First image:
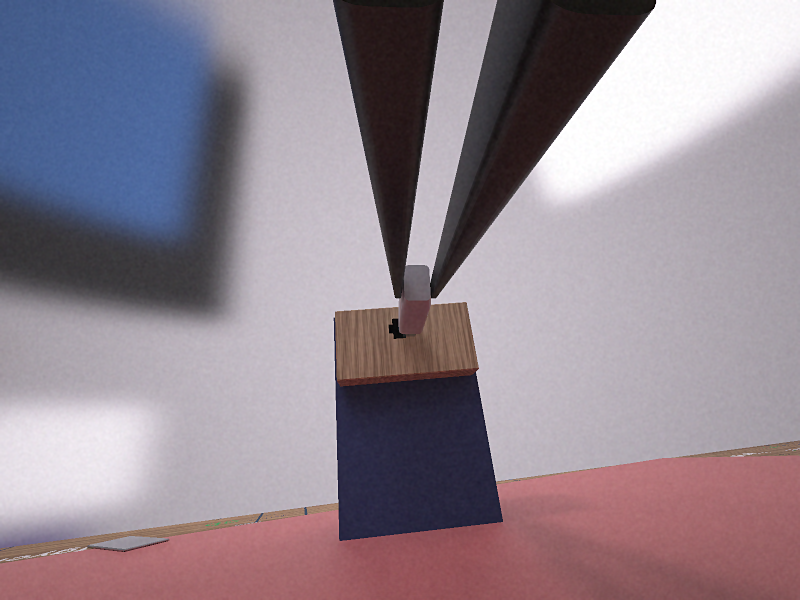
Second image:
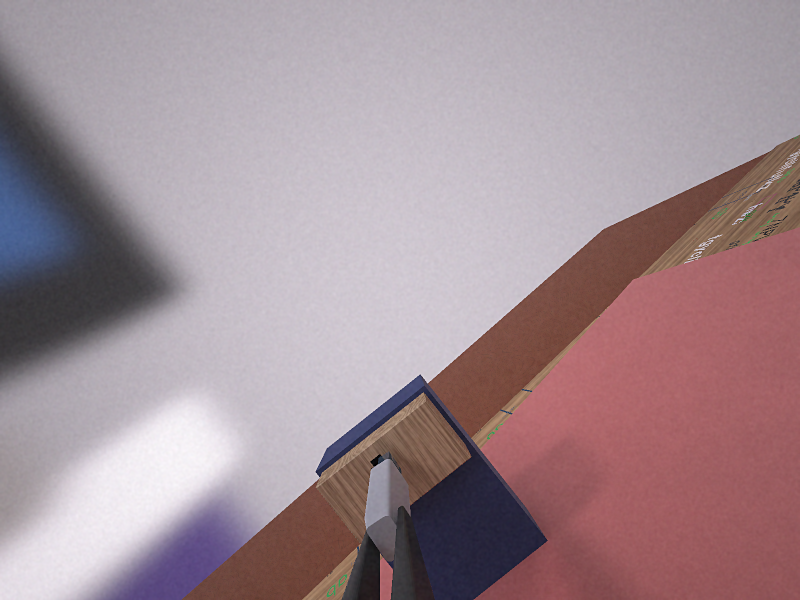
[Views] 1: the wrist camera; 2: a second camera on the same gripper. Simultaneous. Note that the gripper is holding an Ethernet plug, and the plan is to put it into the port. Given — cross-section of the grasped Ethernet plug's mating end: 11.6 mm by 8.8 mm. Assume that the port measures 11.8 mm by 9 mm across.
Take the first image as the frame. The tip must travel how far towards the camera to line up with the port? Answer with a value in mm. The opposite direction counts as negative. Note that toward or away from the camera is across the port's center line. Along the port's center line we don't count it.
1.0
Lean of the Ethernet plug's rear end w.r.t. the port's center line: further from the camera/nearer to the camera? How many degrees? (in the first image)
nearer, 2 deg
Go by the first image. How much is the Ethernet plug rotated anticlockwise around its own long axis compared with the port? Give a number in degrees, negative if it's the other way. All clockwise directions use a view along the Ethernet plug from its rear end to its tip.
-5
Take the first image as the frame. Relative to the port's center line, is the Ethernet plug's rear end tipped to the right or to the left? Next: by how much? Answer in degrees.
0 deg
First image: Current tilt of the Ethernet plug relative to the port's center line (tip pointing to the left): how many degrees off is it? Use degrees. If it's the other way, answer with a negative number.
0
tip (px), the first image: (408, 326)
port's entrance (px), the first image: (398, 328)
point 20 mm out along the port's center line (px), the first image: (400, 315)
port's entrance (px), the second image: (381, 466)
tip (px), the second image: (389, 463)
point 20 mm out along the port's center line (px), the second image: (380, 485)
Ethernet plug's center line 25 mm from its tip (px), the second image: (389, 490)
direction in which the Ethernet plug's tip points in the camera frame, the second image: [-0.01, -0.03, 1.00]
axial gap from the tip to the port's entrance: 3.0 mm
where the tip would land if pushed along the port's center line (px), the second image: (389, 460)
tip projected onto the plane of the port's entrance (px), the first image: (408, 328)
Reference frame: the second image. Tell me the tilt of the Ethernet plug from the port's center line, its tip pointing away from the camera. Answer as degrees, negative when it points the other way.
-2
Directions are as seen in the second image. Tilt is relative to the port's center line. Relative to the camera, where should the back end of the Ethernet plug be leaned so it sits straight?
Toward the camera
